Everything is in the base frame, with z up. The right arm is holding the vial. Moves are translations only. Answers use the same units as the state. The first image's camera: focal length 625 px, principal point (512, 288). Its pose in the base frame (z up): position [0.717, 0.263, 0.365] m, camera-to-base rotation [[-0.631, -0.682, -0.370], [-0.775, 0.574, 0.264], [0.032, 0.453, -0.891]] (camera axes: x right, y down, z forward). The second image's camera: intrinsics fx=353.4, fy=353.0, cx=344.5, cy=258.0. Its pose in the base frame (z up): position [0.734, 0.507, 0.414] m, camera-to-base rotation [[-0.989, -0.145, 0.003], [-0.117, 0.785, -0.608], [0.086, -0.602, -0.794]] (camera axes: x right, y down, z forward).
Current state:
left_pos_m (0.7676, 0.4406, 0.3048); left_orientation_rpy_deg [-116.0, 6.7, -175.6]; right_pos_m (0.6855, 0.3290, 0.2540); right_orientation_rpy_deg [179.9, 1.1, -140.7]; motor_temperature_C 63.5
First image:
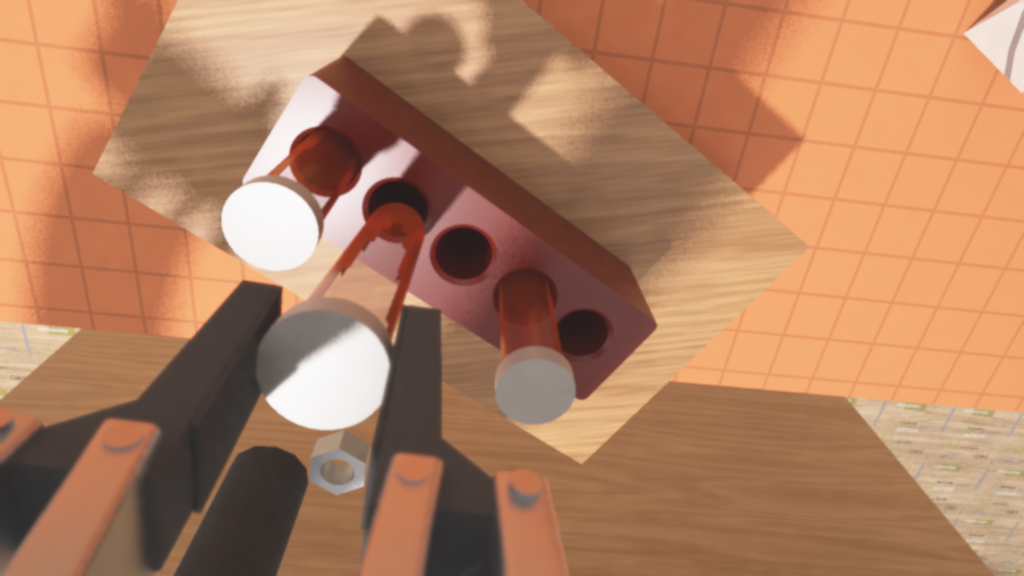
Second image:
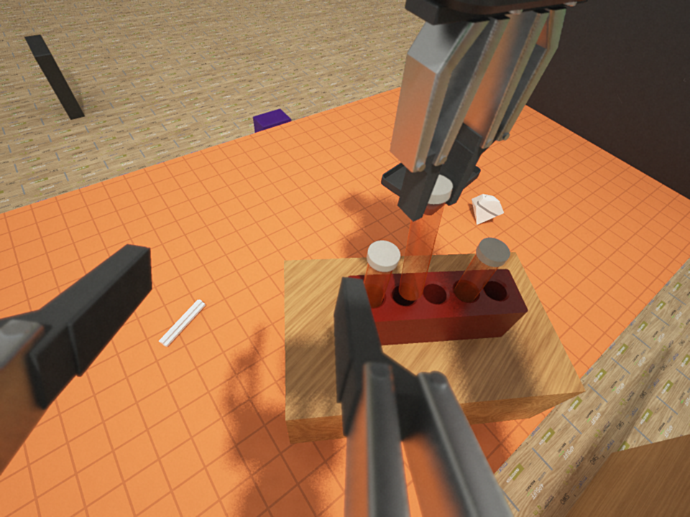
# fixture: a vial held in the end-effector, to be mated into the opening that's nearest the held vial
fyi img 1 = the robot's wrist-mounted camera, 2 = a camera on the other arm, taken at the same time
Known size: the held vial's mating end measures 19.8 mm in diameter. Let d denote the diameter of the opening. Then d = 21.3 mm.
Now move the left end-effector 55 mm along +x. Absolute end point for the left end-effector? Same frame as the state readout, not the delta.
(0.8226, 0.4406, 0.3048)
